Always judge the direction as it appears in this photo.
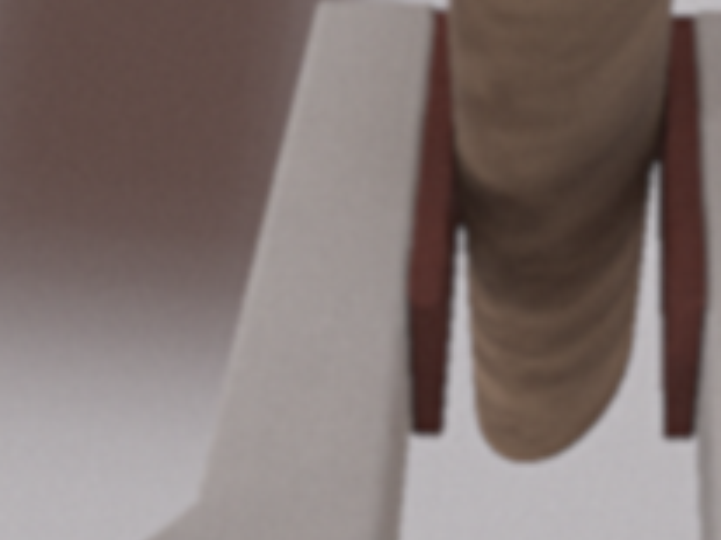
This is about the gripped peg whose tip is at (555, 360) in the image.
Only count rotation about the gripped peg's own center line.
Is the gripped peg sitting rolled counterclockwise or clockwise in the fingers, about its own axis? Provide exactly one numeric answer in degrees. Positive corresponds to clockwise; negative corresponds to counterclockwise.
27
